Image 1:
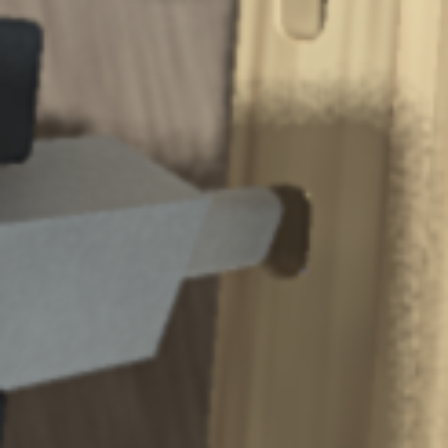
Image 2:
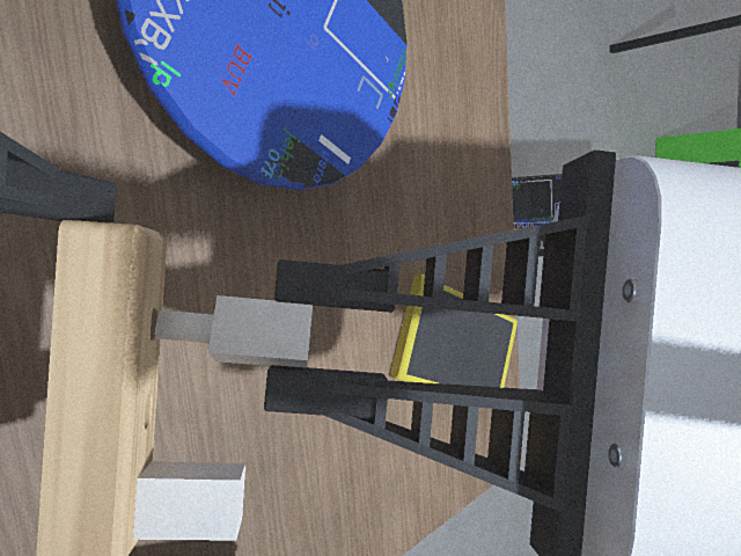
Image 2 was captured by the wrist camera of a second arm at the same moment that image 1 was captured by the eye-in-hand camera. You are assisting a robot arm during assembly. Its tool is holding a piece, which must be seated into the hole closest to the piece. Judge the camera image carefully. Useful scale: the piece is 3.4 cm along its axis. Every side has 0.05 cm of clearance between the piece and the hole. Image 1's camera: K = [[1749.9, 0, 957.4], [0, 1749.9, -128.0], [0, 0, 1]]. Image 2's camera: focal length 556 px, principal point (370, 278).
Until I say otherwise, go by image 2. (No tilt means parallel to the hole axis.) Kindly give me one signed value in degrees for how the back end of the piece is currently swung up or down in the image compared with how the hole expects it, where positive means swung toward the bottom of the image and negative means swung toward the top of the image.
+2°
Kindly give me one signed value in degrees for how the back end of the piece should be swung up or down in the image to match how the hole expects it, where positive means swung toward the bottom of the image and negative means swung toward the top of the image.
-2°
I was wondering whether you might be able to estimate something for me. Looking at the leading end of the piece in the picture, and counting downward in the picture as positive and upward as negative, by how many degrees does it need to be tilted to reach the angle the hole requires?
+2°
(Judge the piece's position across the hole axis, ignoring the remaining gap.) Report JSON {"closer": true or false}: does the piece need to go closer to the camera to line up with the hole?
{"closer": true}
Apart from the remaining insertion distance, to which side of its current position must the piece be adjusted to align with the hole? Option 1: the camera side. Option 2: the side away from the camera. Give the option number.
1
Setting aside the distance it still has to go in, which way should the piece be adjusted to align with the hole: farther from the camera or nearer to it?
Nearer
